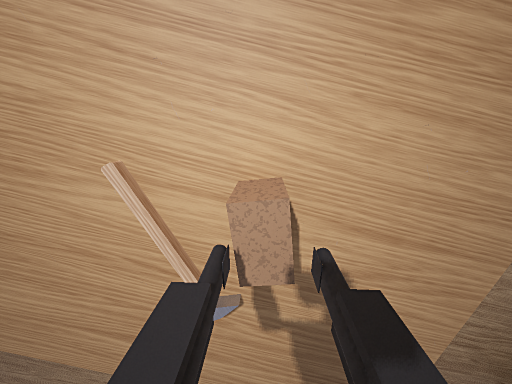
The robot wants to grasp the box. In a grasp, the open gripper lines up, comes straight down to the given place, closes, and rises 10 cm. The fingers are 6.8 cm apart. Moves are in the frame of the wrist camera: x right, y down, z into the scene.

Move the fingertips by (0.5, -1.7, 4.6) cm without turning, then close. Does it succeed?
No.

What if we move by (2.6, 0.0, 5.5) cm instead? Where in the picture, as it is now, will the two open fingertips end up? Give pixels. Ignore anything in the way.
(260, 240) and (321, 241)

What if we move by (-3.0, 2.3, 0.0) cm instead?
(193, 284) and (275, 287)

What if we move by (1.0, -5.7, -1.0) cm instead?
(240, 188) and (328, 190)

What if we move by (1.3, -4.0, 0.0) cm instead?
(245, 208) and (327, 210)
